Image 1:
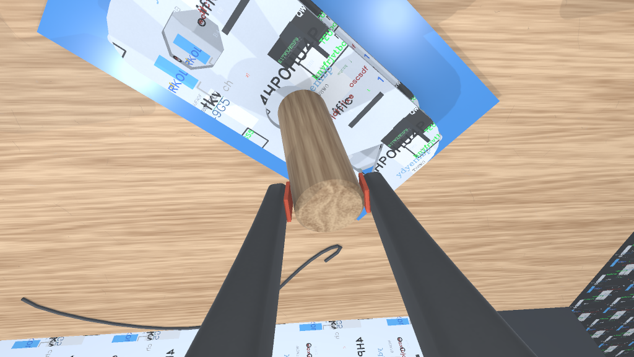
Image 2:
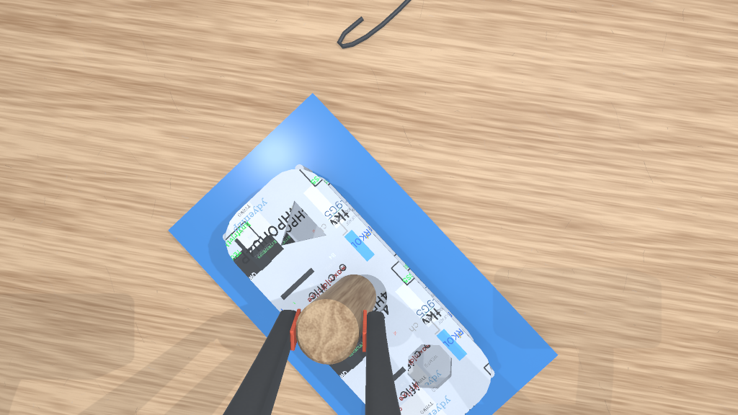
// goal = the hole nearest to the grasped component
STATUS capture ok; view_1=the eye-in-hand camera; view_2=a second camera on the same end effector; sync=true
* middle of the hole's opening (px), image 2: [364, 296]
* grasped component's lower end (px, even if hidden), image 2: [354, 296]
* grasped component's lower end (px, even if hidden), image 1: [302, 111]
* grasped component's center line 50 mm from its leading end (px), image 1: [320, 174]
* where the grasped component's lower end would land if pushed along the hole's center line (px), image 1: [301, 109]
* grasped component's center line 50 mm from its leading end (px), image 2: [336, 319]

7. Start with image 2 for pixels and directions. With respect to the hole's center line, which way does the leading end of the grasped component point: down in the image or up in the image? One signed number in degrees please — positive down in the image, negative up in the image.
2

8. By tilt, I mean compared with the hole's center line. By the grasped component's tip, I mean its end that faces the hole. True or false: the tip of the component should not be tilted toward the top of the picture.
False

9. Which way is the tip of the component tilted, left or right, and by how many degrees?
Right, 5 degrees

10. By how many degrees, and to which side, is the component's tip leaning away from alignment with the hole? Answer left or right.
5 degrees, right
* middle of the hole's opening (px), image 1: [290, 109]
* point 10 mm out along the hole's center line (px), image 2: [364, 300]
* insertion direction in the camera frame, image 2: [0.03, -0.01, 1.00]

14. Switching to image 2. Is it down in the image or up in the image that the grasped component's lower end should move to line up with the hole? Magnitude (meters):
down, 0.001 m
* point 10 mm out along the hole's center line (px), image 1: [291, 119]
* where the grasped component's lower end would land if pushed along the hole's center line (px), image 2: [354, 295]

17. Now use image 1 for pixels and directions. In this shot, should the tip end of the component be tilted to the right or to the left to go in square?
It should be tilted to the right.
